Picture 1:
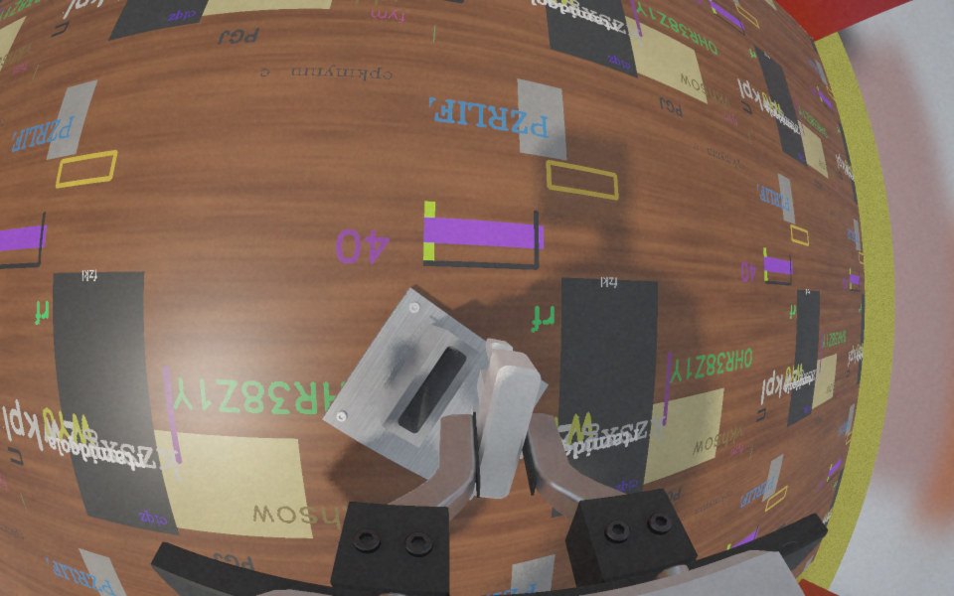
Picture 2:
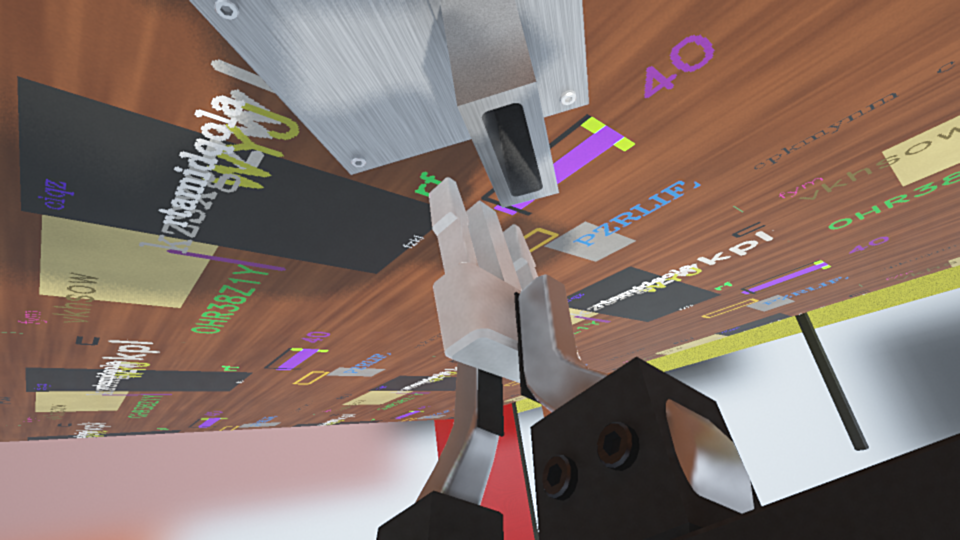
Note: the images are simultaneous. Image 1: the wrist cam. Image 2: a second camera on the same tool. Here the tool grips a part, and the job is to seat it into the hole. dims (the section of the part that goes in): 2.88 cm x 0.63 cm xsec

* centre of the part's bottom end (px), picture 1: [488, 378]
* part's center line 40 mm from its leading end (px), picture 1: [503, 436]
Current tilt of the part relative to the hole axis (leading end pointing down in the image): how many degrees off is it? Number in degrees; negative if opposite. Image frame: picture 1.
-7
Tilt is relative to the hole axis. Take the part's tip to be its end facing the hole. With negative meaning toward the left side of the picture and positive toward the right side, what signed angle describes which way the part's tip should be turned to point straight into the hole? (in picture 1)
-14°
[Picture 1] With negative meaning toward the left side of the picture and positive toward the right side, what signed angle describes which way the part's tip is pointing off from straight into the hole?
+14°
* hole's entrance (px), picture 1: [432, 390]
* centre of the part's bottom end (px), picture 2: [477, 212]
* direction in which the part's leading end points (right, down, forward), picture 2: [-0.21, -0.75, 0.63]
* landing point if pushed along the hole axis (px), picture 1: [485, 377]
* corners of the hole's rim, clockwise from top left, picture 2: [479, 113], [521, 100], [544, 189], [512, 197]
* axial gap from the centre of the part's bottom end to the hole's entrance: 2.9 mm
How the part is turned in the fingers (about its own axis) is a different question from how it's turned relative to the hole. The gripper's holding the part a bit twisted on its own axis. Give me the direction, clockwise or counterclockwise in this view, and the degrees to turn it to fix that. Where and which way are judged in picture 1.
Counterclockwise, 11°
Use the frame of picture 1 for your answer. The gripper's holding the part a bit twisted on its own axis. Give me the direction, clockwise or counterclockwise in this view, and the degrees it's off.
Clockwise, 11°
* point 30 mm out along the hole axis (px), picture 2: [545, 289]
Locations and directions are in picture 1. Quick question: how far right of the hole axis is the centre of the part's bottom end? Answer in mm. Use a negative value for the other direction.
17.4
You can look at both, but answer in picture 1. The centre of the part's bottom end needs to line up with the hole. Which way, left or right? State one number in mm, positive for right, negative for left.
-17.4
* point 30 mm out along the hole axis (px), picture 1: [456, 418]
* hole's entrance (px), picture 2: [516, 156]
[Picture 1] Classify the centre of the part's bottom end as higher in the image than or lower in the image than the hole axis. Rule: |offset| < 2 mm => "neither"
higher
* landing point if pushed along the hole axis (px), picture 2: [475, 202]
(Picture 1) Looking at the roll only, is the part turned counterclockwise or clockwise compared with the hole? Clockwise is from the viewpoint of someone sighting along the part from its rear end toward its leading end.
counterclockwise
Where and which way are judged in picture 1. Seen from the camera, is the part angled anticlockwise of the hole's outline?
Yes
